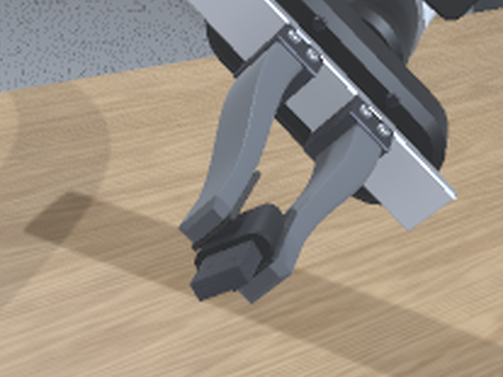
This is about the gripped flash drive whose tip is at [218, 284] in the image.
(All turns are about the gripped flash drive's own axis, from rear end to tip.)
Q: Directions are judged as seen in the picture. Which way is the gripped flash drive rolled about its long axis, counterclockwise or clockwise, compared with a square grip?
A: clockwise
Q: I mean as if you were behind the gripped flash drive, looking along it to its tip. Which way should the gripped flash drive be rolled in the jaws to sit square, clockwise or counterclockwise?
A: clockwise
